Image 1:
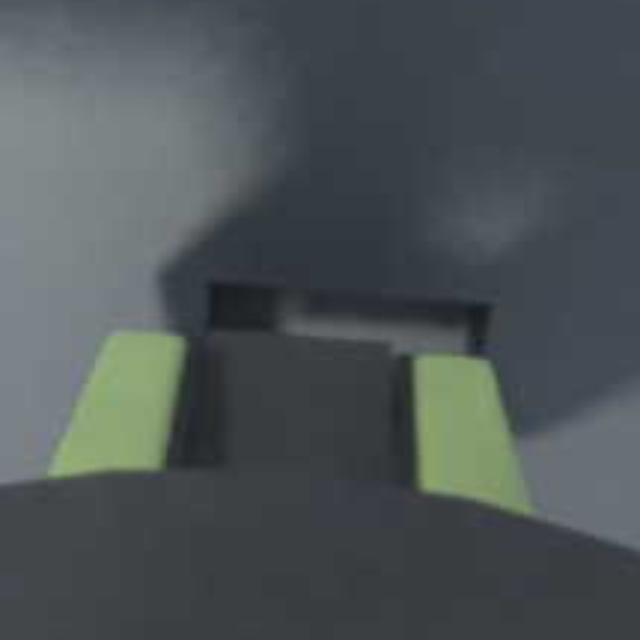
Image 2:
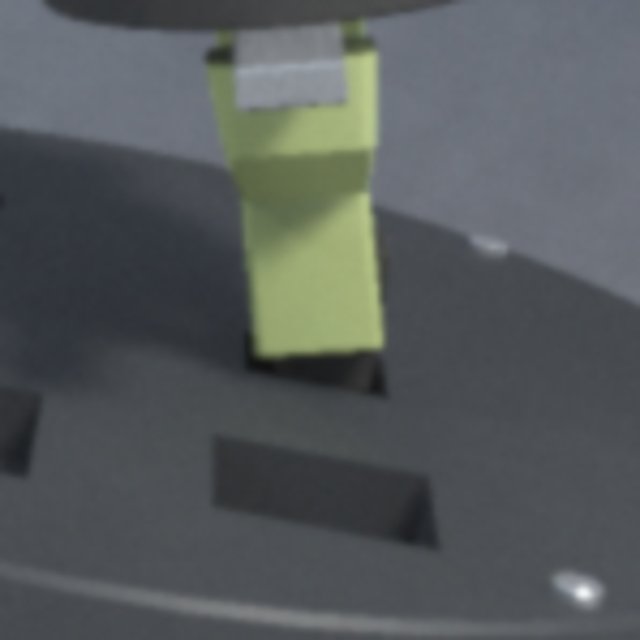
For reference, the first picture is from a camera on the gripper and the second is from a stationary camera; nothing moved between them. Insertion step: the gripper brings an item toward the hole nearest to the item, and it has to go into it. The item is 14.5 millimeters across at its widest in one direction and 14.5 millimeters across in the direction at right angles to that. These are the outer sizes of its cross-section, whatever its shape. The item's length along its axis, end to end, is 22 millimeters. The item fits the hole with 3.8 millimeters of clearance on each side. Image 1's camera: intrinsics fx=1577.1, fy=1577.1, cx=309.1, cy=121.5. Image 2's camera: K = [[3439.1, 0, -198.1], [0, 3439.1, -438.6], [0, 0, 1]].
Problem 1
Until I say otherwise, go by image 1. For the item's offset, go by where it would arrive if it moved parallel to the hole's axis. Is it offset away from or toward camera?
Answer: Away
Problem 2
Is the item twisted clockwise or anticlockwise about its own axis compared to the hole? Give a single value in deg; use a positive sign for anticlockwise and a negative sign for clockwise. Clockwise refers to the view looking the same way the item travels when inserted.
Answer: 0.0
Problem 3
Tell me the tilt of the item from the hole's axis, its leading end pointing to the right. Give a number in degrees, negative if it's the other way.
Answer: -0.2
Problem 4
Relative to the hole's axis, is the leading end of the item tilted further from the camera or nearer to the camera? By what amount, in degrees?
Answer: 0.5° further
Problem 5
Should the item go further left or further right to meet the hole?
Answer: right
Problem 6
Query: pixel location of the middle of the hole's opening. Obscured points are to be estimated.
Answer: (340, 388)
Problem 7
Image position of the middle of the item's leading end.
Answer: (296, 393)
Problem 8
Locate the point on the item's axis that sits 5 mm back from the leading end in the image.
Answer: (292, 440)
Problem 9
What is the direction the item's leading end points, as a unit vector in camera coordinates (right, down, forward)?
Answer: [0.05, -0.61, 0.79]
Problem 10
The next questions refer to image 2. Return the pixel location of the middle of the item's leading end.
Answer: (320, 370)
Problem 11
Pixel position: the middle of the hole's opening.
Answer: (314, 363)
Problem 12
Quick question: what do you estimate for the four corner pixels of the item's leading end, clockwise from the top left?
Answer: (275, 349), (362, 365), (365, 391), (276, 375)
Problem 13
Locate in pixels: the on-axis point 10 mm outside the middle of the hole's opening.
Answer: (325, 302)
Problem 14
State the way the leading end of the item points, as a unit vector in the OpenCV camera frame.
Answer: [-0.15, 0.99, 0.08]
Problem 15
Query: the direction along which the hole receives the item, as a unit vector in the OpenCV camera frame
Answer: [-0.15, 0.98, 0.09]
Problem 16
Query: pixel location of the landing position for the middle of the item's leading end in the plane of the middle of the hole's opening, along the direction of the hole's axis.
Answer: (319, 371)
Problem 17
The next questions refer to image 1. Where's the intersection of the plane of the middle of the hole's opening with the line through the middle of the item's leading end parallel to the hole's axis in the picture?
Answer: (296, 391)
